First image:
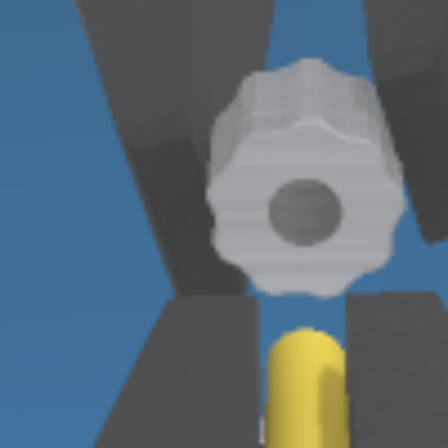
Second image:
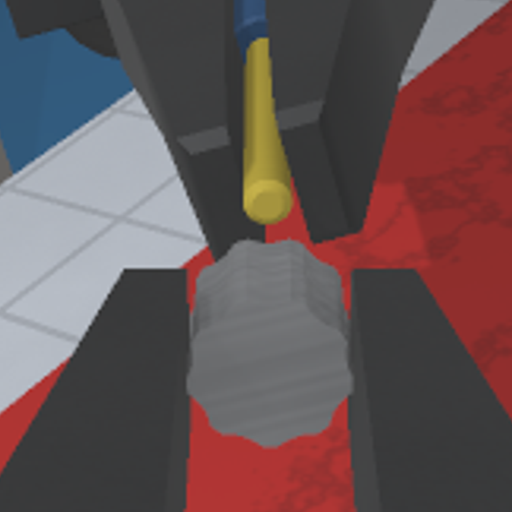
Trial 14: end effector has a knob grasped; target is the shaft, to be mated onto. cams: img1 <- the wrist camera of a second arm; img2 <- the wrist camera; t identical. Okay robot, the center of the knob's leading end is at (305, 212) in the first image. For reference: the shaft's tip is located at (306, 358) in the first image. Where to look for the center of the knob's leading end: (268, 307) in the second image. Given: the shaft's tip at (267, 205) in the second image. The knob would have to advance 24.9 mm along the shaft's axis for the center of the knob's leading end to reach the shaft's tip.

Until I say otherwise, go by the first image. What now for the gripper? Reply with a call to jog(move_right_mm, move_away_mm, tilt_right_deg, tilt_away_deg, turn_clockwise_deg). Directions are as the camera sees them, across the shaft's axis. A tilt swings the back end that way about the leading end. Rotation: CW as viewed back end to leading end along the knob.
jog(0.0, 0.0, 0, 0, 0)
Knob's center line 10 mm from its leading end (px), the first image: (305, 163)
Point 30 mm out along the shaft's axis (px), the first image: (305, 187)
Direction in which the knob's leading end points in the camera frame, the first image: [-0.03, 0.42, -0.91]
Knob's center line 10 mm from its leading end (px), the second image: (269, 355)
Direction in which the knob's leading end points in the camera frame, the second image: [0.02, -0.42, 0.91]
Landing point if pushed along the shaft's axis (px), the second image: (267, 205)
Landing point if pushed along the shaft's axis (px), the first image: (306, 358)
